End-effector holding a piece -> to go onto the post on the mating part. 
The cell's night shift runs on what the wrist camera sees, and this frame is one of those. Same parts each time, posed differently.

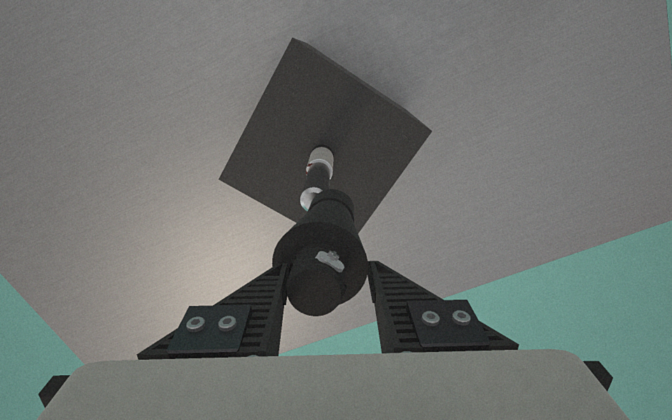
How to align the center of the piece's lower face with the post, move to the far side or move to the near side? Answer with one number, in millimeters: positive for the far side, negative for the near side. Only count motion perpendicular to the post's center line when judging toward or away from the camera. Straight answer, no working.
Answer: -2.8

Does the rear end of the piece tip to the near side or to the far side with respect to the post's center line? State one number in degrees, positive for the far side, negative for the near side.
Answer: -2.2
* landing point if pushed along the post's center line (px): [332, 208]

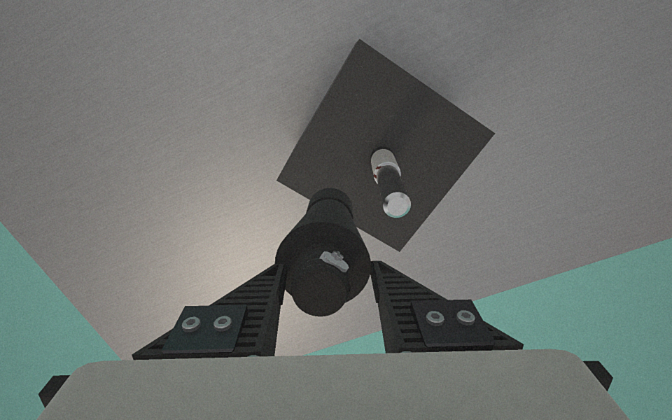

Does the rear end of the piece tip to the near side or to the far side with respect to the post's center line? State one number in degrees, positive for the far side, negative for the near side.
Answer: -2.7
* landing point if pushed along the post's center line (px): [330, 208]
